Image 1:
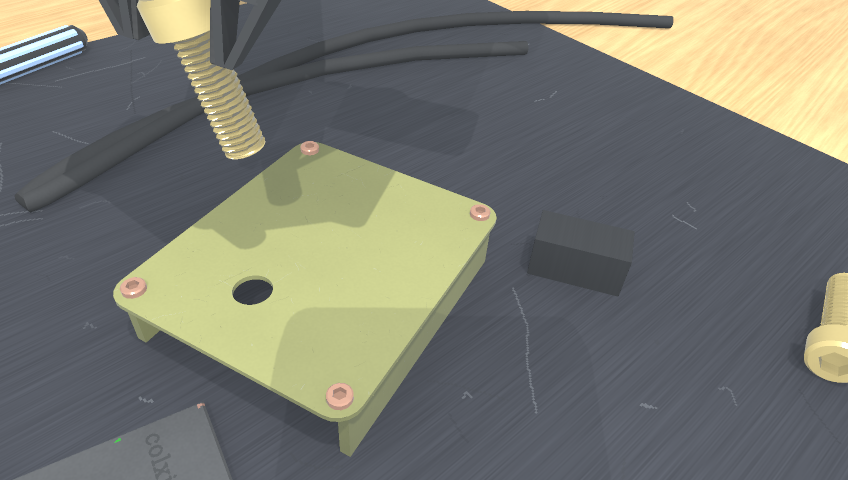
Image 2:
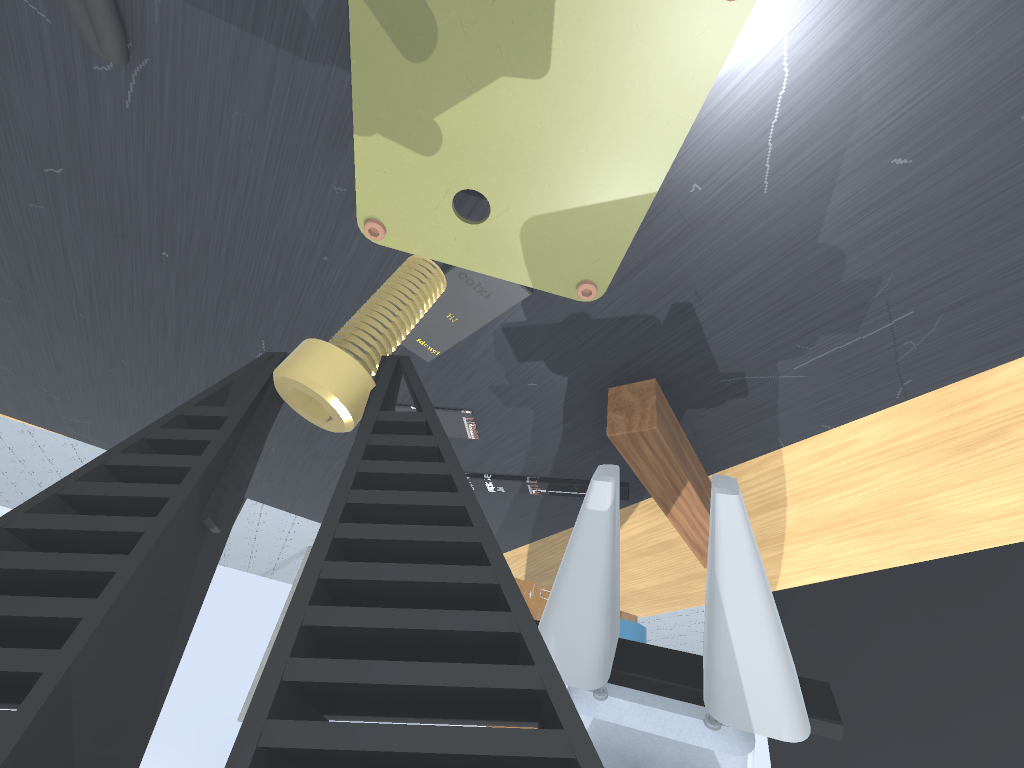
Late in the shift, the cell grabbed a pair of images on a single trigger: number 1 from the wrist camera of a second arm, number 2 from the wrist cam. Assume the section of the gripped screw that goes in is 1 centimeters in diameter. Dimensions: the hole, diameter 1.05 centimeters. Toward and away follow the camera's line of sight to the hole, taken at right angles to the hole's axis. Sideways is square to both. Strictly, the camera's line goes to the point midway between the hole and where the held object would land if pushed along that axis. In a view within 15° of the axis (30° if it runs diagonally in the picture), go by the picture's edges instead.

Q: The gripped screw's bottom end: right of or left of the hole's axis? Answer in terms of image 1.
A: Right

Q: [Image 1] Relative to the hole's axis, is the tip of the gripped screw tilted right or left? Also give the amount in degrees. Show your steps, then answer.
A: Tip at [245, 148]
30 mm back along its center line: [187, 20]
If it were straight, that would be at [224, 22]
The difference has a component of 36.3 px left
At about 5.22 px/mm, that's 36.3 / 5.22 = 7.0 mm
Its tail end leans asin(7.0 / 30) = 13° that way, so its tip points right
So: 13° right

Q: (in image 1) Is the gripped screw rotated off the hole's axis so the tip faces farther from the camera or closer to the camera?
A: Closer

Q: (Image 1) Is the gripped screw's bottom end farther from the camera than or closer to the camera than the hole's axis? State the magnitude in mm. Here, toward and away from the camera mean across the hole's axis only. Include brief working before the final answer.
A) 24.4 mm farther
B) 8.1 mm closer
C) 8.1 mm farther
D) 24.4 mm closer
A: Image 1: tip at [245, 148], hole at [252, 289]
Image 2: tip at [426, 274], hole at [471, 207]
Let g be the gap along the axis, d the offset away from image 1's camera, and s the offset to the right in image 1
s ≈ 4.3 mm
In image 1 it looks 32.2 mm out along the axis: 0.69 g + 0.72 d - 0.01 s = 32.2
In image 2 it looks 15.5 mm out along the axis: 0.58 g - 0.47 d - 0.67 s = 15.5
Solving: g = 38.3 mm, d = 8.1 mm
So: C

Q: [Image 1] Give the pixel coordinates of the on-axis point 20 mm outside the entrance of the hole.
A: [241, 233]

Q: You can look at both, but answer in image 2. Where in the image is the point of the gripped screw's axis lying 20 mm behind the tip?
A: [369, 339]

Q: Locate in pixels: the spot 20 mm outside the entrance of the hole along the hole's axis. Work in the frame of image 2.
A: [454, 254]

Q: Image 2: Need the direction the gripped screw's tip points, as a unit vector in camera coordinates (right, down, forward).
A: [0.43, -0.71, 0.56]

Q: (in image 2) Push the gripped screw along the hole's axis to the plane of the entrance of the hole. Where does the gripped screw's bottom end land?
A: [465, 175]

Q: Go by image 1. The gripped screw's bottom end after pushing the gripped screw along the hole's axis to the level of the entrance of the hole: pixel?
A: [265, 266]

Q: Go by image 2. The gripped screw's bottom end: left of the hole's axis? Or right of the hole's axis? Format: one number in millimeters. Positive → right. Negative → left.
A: -4.1

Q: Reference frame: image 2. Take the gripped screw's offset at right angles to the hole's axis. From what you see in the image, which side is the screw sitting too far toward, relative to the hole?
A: The left
